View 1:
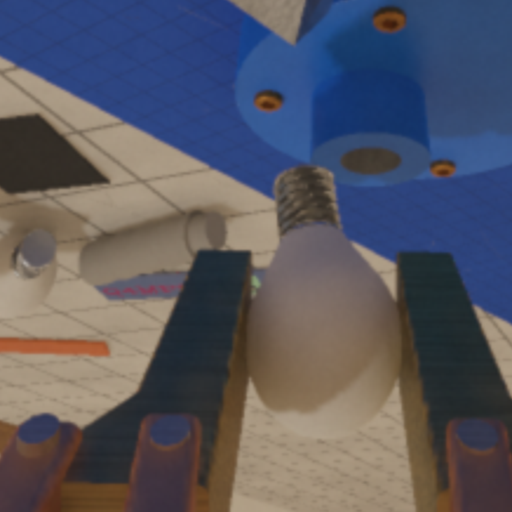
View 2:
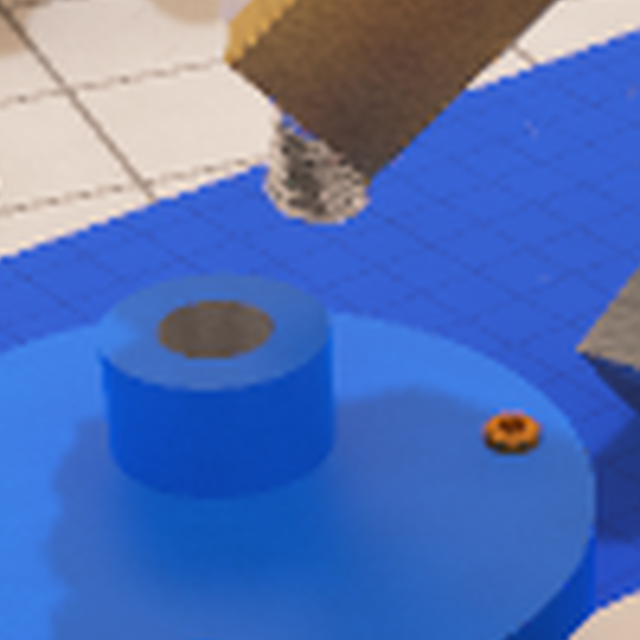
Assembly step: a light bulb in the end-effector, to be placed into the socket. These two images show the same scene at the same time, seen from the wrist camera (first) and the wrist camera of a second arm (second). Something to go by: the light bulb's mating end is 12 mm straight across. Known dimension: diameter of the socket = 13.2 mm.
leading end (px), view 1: [303, 180]
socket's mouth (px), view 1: [370, 161]
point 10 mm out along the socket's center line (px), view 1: [372, 210]
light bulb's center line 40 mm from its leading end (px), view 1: [336, 432]
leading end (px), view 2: [316, 195]
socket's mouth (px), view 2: [214, 329]
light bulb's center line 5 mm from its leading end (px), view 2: [320, 159]
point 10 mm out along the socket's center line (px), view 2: [208, 249]
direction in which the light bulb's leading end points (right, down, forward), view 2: [-0.16, 0.70, 0.69]
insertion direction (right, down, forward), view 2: [-0.01, 0.80, 0.59]
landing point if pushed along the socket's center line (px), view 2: [320, 266]
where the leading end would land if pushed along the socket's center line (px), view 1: [304, 134]

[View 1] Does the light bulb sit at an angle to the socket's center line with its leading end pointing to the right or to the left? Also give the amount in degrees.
left, 8.8°

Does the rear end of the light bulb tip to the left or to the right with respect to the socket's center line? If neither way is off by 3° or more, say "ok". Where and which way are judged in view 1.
right

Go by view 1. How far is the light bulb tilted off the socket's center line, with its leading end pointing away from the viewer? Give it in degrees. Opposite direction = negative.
7.8

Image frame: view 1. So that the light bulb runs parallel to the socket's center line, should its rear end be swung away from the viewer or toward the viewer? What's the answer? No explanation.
away

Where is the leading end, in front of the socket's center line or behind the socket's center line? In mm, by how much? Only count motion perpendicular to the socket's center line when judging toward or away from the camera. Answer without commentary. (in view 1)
in front, 12.1 mm

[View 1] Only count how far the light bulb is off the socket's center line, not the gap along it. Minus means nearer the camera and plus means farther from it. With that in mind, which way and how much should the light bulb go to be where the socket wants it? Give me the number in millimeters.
+12.1 mm

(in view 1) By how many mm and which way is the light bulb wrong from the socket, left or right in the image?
13.8 mm left

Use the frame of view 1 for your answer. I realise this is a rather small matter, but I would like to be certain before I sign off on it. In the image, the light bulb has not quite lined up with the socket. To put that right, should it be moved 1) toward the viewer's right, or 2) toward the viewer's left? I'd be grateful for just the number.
1

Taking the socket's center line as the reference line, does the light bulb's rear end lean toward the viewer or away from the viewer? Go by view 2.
toward

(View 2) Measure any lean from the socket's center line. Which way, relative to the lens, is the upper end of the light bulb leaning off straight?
Toward the lens
